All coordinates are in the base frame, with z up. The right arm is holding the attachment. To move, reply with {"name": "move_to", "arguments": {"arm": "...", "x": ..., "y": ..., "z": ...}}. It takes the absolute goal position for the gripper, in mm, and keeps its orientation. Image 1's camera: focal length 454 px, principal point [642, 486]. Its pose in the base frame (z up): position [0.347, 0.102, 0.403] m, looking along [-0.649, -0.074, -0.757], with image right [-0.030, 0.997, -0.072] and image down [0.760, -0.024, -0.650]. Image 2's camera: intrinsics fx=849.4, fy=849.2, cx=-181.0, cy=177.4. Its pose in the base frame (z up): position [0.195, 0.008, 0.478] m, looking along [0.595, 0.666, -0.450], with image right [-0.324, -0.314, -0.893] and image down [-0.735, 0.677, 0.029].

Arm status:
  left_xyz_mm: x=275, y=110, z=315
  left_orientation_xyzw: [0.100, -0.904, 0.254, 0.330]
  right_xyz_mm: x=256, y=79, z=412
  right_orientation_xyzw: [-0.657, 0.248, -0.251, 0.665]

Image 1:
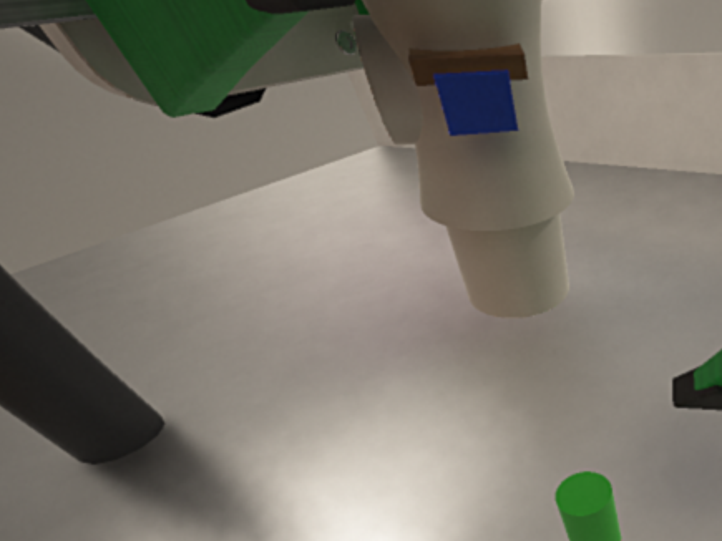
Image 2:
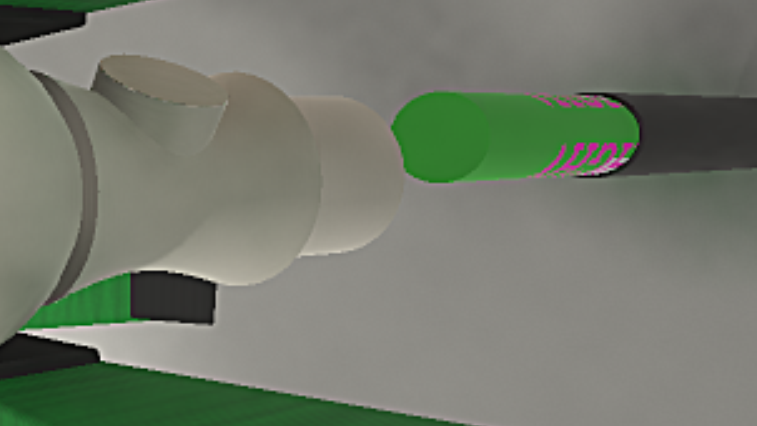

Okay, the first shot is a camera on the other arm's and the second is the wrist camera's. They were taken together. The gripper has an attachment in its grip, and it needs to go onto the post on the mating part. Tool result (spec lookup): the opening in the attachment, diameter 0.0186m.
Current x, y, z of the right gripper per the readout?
x=256, y=79, z=412
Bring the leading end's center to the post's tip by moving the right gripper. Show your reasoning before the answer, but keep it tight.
Now at x=256, y=79, z=412
Move by x=14, y=7, z=-57
x: 256 + 14 = 270
y: 79 + 7 = 86
z: 412 - 57 = 355
Answer: {"name": "move_to", "arguments": {"arm": "right", "x": 270, "y": 86, "z": 355}}
